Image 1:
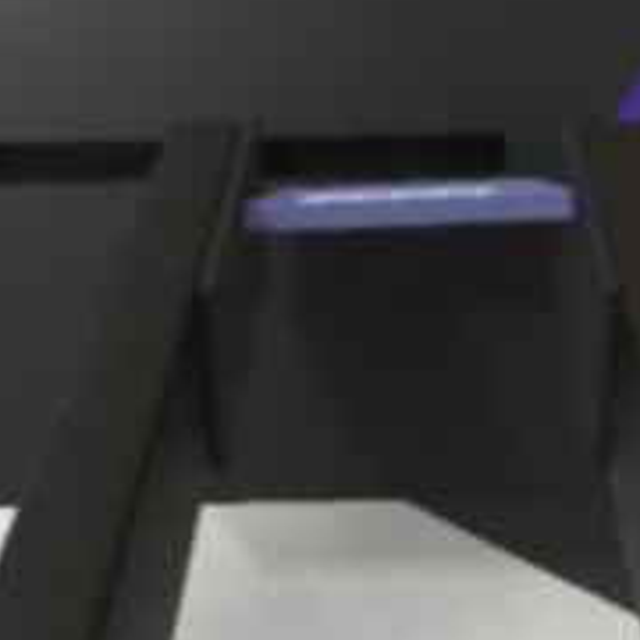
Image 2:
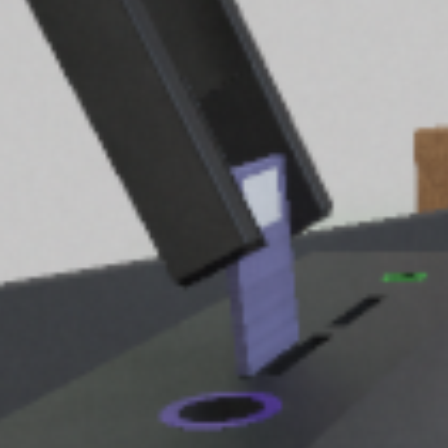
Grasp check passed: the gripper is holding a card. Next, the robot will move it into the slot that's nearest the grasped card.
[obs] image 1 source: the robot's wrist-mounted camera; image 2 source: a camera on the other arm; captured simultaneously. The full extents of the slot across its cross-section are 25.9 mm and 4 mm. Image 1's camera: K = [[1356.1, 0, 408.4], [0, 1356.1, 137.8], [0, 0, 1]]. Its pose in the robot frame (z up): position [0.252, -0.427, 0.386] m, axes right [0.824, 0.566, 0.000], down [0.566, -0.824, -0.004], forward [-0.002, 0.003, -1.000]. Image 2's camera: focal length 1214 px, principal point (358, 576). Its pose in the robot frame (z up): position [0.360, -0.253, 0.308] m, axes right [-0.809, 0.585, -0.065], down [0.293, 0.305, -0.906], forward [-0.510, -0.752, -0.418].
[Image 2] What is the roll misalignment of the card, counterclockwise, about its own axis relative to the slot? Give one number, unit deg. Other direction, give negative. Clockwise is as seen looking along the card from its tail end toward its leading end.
1

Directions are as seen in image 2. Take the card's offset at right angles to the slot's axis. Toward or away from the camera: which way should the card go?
Away from the camera

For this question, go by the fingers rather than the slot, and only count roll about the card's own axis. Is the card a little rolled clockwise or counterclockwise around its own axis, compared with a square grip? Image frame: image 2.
Counterclockwise

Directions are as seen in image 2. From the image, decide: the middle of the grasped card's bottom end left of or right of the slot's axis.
Left

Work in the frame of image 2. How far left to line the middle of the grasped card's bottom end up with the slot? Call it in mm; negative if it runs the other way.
-4.9
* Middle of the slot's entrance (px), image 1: (370, 156)
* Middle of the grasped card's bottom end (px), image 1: (408, 194)
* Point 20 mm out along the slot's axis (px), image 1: (363, 158)
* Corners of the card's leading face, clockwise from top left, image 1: (283, 189), (533, 178), (534, 200), (284, 211)
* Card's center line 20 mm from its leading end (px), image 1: (408, 204)
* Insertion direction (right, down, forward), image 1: [0.00, 0.00, 1.00]
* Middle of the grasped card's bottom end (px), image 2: (270, 358)
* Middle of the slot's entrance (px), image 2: (297, 354)
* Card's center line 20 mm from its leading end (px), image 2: (258, 239)
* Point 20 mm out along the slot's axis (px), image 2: (287, 236)
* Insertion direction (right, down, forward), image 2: [0.07, 0.91, 0.42]
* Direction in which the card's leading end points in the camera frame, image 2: [0.07, 0.91, 0.42]
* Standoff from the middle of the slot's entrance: 0.2 mm
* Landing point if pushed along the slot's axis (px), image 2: (270, 359)
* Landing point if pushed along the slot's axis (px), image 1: (408, 194)

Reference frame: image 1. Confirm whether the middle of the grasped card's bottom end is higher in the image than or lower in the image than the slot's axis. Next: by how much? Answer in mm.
3.7 mm lower

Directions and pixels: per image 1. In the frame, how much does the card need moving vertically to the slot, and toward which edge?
3.7 mm, toward the top edge
